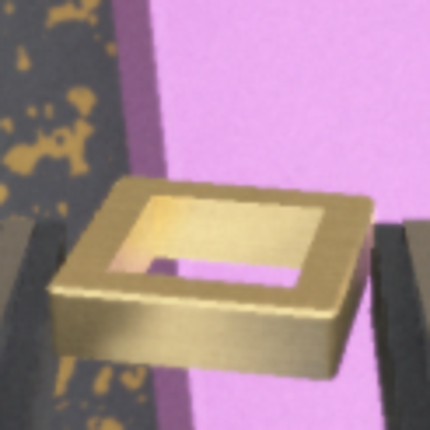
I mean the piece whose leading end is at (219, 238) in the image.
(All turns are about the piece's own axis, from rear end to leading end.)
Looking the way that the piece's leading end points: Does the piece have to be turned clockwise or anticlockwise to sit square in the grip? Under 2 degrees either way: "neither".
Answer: Clockwise
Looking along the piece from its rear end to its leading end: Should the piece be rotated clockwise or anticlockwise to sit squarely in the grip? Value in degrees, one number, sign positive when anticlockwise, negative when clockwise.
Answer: -11
